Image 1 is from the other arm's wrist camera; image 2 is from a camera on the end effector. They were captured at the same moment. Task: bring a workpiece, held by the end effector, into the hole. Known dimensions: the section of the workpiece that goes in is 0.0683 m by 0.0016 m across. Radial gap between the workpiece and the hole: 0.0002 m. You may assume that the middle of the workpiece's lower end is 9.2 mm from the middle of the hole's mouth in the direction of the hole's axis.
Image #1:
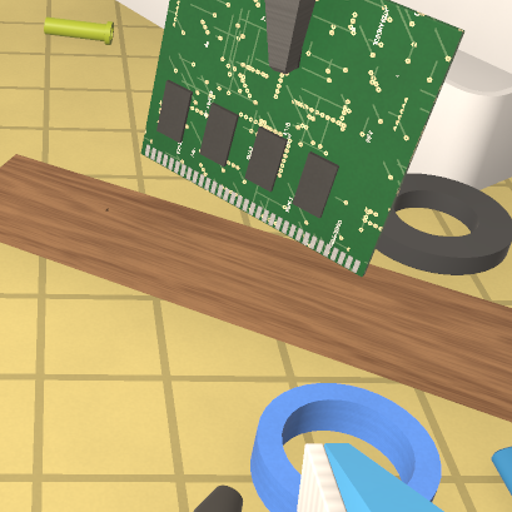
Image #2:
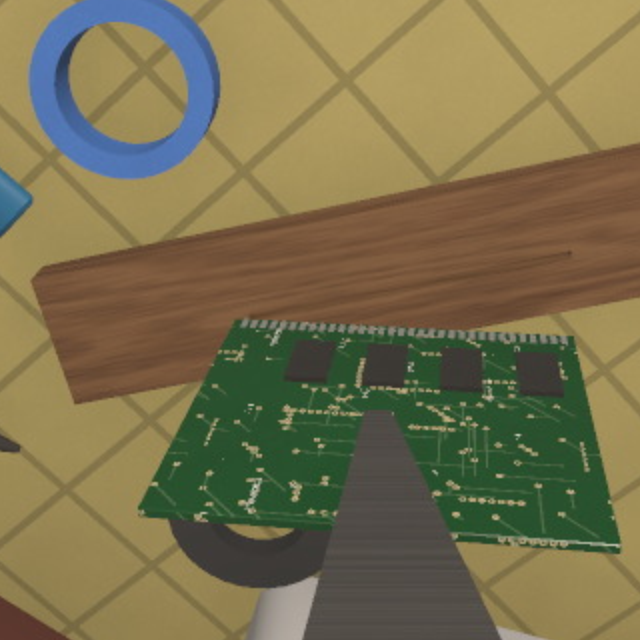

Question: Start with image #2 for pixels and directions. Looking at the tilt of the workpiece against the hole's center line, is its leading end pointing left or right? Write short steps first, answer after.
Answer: Leading end at [401, 330]
20 mm back along its center line: [394, 378]
If it were straight, that would be at [404, 377]
The difference has a component of 10.2 px left
At about 5.46 px/mm, that's 10.2 / 5.46 = 1.9 mm
Its back end leans asin(1.9 / 20) = 5° that way, so its leading end points right
Final answer: Right
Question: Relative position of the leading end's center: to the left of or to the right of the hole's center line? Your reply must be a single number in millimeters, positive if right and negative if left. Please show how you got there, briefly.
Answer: Leading end at [401, 330], hole at [407, 287]
Gap along the axis ≈ 9.2 mm
Pushed straight in, it lands at [399, 311]
Its miss has a component of 9.6 px left
Scale that way ≈ 4.75 px/mm
Offset = 9.6 / 4.75 = 2.0 mm
Final answer: -2.0
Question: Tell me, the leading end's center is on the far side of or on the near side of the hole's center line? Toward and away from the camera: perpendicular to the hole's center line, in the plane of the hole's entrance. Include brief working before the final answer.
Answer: Image #2: leading end at [401, 330], hole at [407, 287]
Image #1: leading end at [245, 210], hole at [224, 246]
Let g be the gap along the axis, d the offset away from image #2's camera, and s the offset to the right in image #2
s ≈ -2.0 mm
In image #2 it looks 8.6 mm out along the axis: 0.39 g + 0.92 d + 0.01 s = 8.6
In image #1 it looks 10.0 mm out along the axis: 0.82 g + 0.53 d + 0.22 s = 10.0
Solving: g = 9.2 mm, d = 5.5 mm
Final answer: Far side
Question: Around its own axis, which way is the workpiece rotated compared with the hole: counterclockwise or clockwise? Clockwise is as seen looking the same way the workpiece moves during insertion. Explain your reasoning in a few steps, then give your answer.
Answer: Across its leading end, its midline runs from [242, 321] to [566, 339]
Matched to the hole, that would run from [247, 353] to [565, 305]
So it's rolled about 13° clockwise
Final answer: Clockwise
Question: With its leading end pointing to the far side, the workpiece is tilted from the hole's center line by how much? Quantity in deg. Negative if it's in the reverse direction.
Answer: -1
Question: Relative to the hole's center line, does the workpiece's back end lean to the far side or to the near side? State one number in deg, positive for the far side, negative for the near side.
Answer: +1
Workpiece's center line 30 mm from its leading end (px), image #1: [274, 109]
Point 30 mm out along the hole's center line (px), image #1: [240, 146]
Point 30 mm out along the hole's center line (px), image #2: [413, 351]
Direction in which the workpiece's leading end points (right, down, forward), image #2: [0.12, -0.35, 0.93]
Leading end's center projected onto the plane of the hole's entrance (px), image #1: [240, 240]
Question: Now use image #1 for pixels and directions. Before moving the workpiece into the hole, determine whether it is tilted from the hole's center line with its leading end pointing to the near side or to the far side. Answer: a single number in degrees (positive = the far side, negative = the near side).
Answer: +2
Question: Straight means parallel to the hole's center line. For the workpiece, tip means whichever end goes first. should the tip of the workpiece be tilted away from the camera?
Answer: no
